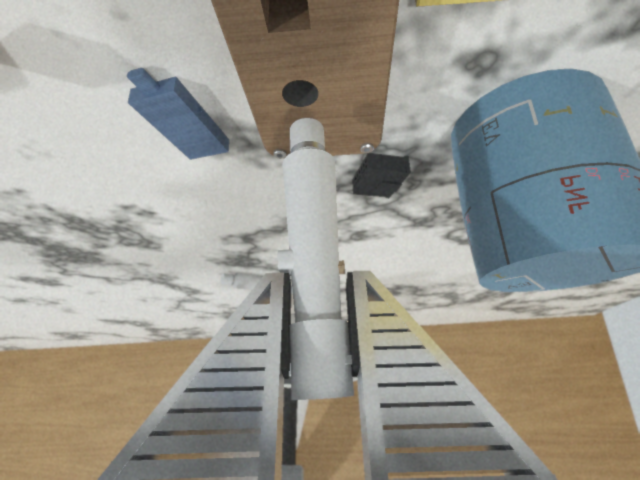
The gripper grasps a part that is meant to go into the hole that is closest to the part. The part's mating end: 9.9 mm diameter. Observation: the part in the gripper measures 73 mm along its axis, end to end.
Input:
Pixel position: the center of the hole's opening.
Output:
(300, 94)
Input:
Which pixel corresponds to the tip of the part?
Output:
(306, 128)
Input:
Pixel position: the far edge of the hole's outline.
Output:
(300, 107)
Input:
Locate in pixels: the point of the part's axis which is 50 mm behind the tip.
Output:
(316, 296)
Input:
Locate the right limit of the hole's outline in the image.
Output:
(318, 94)
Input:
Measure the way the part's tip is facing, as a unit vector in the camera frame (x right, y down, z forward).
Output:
[-0.06, -0.93, 0.36]
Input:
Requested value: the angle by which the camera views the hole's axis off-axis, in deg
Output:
47°
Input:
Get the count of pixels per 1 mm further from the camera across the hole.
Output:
2.4
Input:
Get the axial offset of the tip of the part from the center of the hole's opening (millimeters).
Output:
12.8 mm
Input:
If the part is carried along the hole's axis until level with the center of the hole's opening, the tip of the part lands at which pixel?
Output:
(306, 94)
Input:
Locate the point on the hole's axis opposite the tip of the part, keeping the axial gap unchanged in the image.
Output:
(300, 128)
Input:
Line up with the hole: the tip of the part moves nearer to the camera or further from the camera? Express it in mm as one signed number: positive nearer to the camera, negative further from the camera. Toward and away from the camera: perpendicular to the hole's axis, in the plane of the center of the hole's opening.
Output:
0.3
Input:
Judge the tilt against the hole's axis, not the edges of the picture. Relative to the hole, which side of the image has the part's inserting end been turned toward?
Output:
Left
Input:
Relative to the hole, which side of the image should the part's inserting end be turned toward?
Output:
Right
